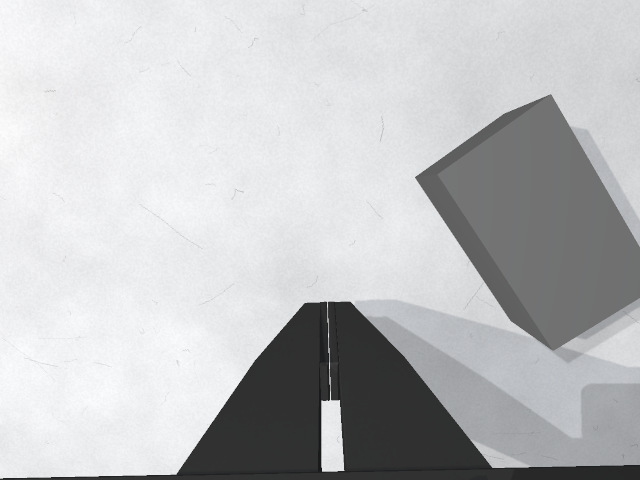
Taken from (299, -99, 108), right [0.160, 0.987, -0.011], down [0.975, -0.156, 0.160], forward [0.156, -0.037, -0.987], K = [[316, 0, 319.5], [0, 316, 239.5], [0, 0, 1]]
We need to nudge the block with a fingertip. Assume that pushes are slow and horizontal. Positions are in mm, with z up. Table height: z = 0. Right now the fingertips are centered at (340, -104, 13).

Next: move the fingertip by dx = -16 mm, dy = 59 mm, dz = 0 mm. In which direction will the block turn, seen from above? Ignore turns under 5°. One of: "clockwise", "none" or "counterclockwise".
none

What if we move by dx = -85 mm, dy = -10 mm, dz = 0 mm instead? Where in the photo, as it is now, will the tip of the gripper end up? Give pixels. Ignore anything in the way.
(243, 38)

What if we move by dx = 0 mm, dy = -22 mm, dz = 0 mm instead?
(259, 327)

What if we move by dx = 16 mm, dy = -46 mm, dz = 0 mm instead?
(200, 383)

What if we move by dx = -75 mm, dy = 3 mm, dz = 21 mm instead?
(286, 28)

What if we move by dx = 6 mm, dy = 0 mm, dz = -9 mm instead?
(330, 321)

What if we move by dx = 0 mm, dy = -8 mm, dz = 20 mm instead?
(298, 352)
